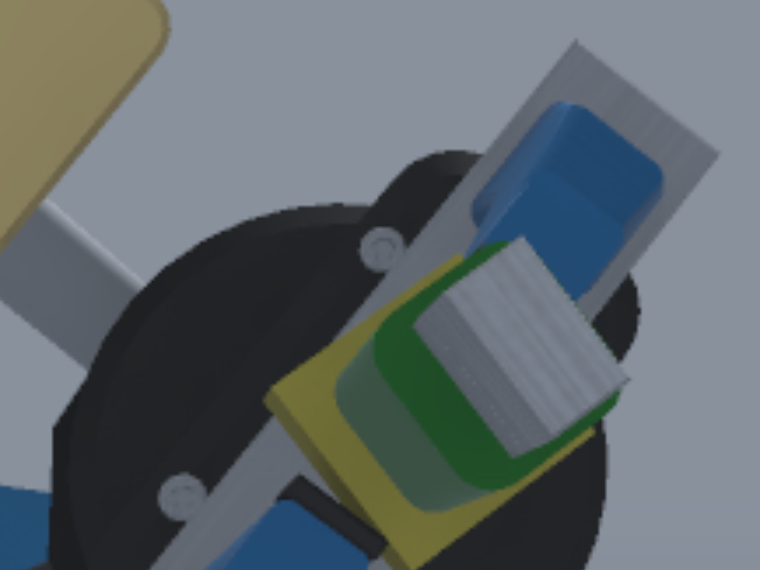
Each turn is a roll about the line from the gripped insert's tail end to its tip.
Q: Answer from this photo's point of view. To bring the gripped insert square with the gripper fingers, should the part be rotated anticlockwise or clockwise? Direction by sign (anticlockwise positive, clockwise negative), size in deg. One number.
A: 15

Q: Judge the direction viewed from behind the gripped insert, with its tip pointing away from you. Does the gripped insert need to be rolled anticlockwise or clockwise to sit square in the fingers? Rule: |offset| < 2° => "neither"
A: clockwise
